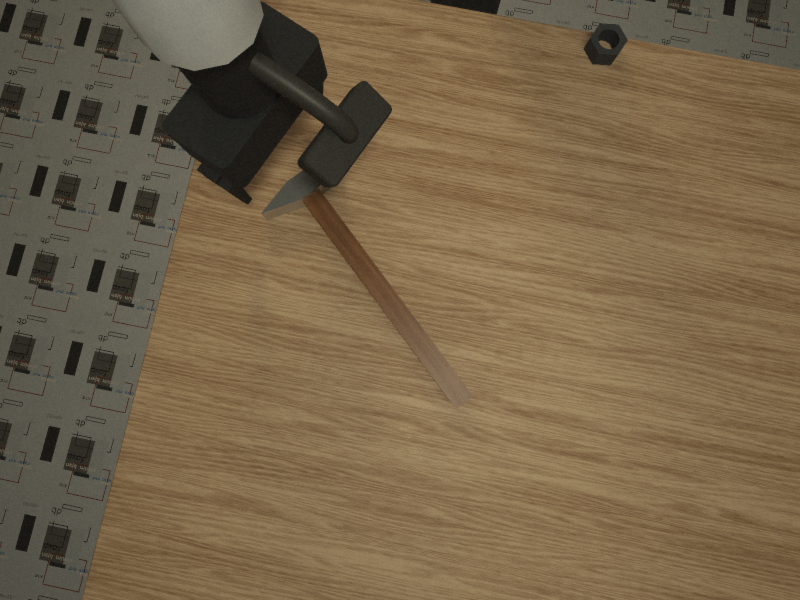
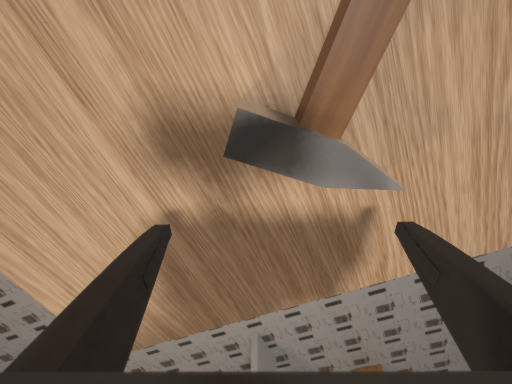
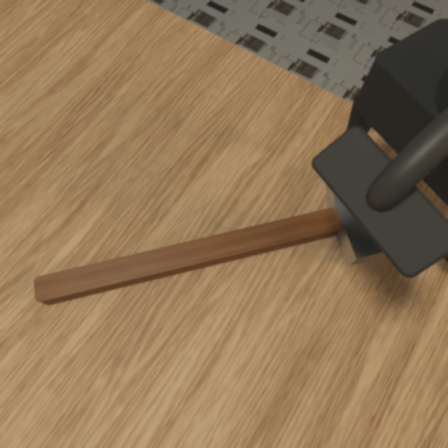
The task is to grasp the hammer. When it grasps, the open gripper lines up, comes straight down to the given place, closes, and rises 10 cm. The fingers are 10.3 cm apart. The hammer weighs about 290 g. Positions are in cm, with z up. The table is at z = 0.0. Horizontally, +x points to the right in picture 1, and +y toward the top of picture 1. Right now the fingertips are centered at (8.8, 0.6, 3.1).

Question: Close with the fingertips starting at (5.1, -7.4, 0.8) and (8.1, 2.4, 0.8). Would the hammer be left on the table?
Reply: Yes.
